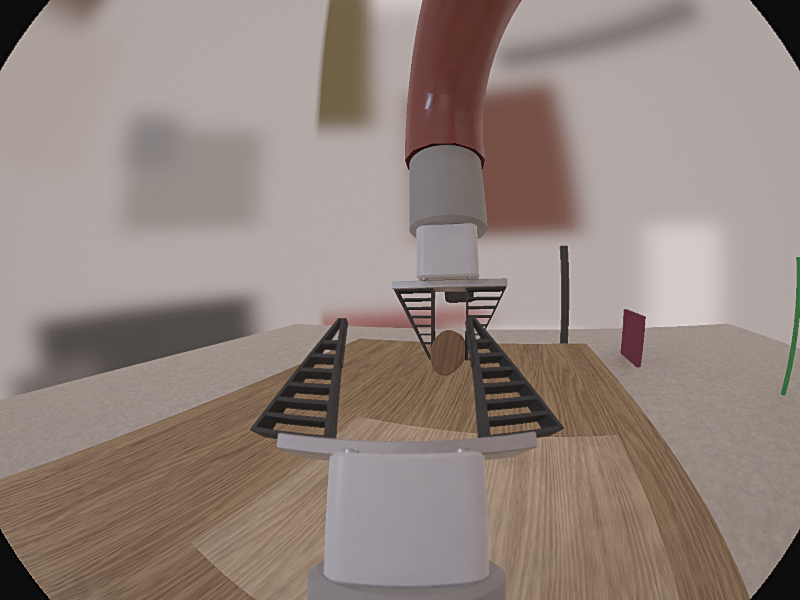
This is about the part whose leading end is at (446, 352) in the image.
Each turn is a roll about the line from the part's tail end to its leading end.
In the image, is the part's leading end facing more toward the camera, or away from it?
Toward
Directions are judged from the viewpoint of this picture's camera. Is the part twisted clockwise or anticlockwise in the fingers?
Clockwise
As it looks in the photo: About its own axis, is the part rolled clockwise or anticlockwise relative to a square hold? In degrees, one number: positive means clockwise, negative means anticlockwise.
9
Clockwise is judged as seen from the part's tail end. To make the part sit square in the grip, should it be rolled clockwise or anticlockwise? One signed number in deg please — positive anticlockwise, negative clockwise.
-9
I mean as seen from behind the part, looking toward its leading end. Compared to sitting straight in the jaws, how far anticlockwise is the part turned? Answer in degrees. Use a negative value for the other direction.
9
